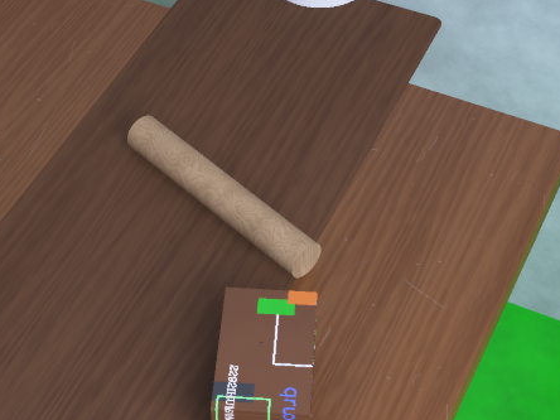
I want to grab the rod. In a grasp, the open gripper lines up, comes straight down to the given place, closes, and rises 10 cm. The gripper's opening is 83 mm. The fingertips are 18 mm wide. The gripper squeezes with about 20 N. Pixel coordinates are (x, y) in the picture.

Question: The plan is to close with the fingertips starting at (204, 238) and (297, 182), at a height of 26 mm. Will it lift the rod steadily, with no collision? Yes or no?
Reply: No
